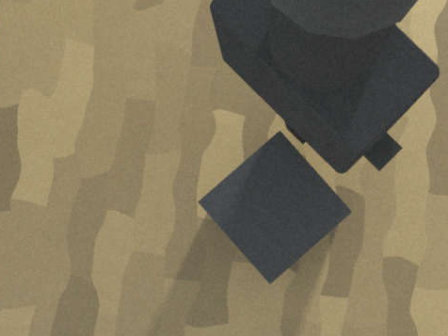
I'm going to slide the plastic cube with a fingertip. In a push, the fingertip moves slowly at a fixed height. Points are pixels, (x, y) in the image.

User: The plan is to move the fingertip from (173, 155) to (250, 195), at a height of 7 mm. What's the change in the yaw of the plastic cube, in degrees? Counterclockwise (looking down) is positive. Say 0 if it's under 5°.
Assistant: 0
